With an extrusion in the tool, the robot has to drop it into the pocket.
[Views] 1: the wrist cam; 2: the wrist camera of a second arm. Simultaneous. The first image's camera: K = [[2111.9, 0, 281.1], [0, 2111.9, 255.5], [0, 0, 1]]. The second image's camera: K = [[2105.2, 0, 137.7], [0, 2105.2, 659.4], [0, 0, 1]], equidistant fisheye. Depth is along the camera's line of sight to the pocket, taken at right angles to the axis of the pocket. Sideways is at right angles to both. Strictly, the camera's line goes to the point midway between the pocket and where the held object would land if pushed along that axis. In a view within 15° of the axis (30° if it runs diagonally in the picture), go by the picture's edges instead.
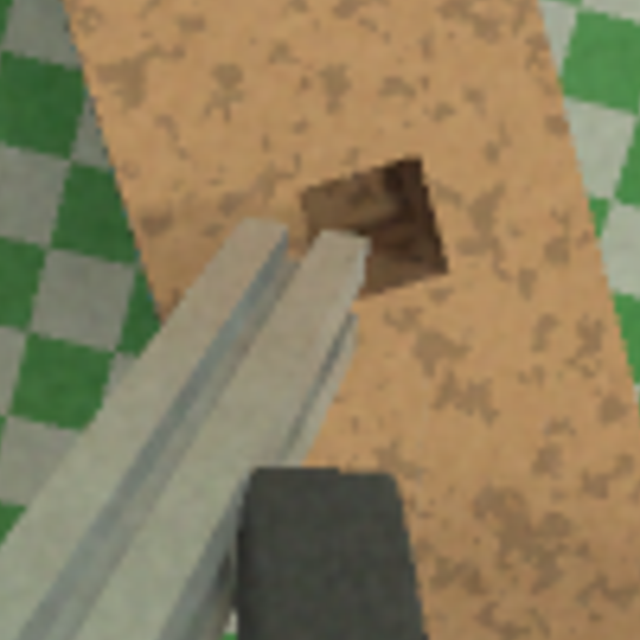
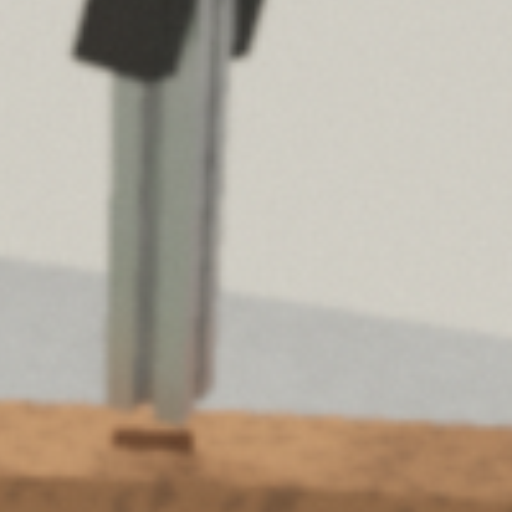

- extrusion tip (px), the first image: (298, 287)
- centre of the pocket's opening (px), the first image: (374, 232)
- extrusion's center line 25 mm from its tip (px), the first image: (229, 404)
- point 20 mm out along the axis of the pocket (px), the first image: (412, 294)
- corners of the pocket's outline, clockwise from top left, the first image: (296, 190), (419, 154), (450, 272), (330, 308)
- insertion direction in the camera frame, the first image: [-0.10, -0.24, 0.97]
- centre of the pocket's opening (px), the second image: (152, 439)
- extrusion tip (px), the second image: (159, 397)
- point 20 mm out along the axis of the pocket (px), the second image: (160, 281)
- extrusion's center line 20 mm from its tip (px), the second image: (165, 248)
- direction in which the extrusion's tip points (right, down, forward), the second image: [-0.03, 0.79, 0.61]
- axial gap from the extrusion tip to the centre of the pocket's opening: 7.2 mm
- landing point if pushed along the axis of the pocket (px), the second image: (156, 455)
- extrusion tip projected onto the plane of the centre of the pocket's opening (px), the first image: (289, 264)
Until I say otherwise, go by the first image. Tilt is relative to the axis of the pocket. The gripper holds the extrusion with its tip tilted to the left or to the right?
The tip is tilted to the right.
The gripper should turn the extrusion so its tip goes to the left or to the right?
So the tip goes to the left.
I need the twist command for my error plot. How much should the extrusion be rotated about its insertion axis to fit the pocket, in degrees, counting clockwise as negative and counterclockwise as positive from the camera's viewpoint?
22°
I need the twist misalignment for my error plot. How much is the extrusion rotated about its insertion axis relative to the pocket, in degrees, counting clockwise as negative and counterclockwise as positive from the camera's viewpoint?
-22°
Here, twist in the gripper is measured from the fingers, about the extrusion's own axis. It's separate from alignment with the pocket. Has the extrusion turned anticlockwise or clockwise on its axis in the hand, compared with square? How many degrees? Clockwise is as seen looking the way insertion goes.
3° clockwise
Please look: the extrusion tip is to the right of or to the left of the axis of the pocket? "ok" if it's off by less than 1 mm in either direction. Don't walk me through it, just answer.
left
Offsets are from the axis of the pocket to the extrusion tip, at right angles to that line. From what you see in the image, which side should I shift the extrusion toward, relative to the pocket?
The right
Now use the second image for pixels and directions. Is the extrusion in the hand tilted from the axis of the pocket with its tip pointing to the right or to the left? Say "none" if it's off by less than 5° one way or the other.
none
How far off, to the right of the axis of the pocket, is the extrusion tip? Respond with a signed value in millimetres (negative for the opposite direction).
0.6
